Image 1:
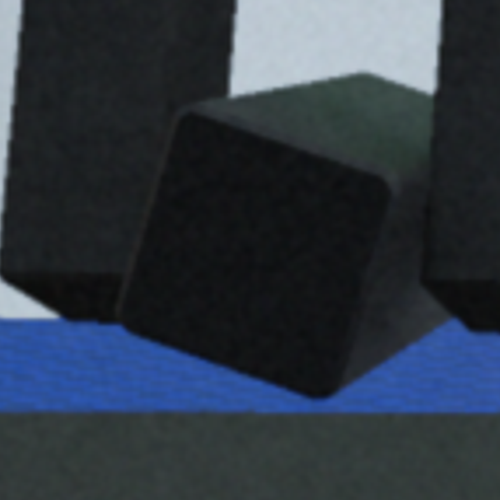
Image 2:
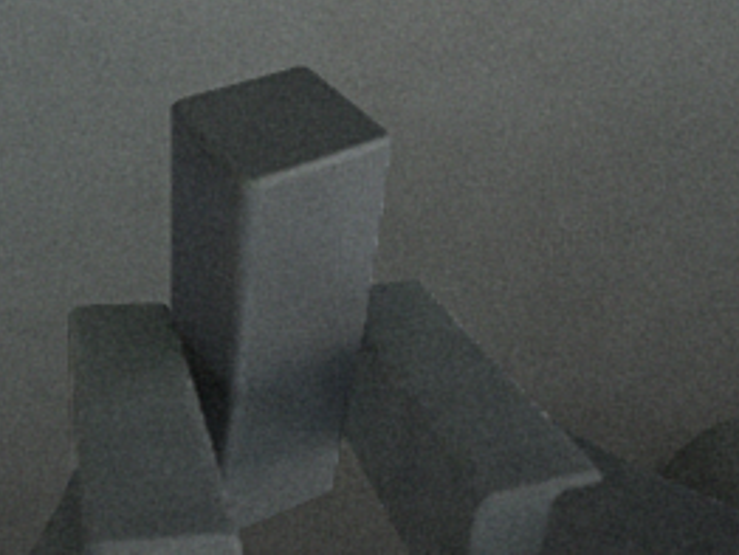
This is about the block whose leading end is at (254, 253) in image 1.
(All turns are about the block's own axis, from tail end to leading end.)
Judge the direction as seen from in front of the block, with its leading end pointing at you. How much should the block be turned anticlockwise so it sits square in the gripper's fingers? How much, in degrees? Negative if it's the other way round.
18
